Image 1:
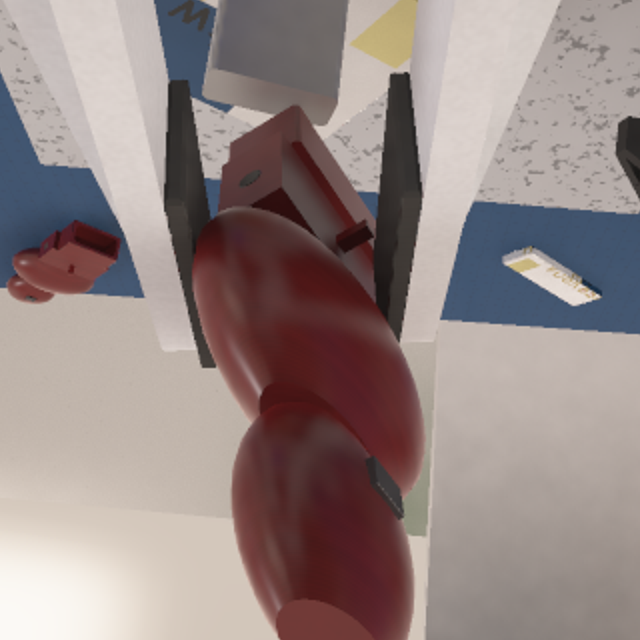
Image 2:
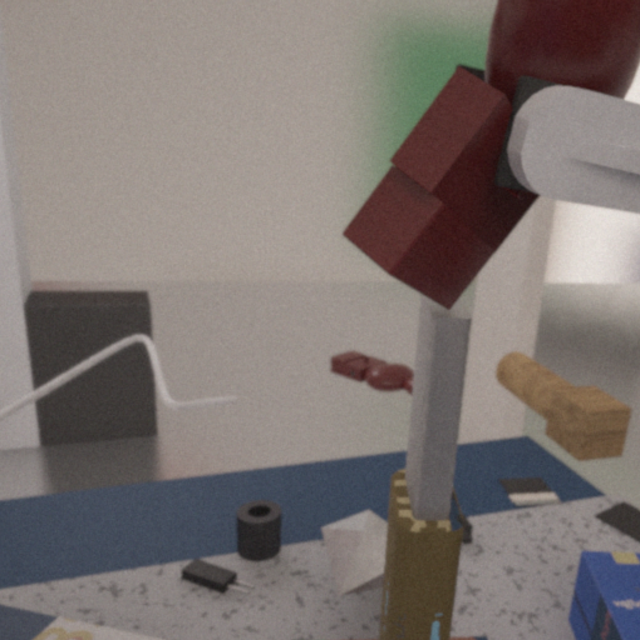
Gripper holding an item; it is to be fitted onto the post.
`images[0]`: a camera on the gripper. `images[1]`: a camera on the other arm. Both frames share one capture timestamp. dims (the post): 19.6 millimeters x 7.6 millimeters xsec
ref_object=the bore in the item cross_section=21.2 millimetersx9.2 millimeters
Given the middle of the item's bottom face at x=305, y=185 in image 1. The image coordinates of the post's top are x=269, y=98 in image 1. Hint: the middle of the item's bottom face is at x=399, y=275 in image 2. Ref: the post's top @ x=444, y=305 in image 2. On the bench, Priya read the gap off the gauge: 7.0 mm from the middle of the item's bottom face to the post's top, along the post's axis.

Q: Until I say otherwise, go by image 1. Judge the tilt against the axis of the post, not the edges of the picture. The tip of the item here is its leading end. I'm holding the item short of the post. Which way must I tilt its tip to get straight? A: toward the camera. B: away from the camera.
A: A
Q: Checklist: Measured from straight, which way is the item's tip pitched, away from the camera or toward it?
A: The tip is pitched 33° away from the camera.
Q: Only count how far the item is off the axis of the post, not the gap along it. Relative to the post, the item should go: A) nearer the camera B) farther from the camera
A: A
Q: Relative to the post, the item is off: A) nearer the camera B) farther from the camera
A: B
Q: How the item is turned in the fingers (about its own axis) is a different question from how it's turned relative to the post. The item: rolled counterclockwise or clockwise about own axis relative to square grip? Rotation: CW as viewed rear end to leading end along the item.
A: counterclockwise
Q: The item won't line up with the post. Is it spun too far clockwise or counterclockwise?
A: It's spun 42° too far clockwise.
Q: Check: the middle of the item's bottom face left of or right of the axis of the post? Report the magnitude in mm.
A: 7.0 mm right
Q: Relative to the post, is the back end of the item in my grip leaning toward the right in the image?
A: Yes
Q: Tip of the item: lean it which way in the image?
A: Right
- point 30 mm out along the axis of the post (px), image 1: x=244, y=278
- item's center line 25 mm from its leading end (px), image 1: x=309, y=266
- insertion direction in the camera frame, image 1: [0.10, -0.91, 0.41]
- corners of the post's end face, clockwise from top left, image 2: x=420, y=293, x=455, y=295, x=473, y=319, x=431, y=316
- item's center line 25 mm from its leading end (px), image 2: x=487, y=159
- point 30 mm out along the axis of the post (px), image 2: x=460, y=143
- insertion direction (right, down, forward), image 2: [-0.10, 0.94, 0.33]
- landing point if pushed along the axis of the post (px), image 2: x=396, y=313
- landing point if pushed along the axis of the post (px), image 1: x=309, y=148
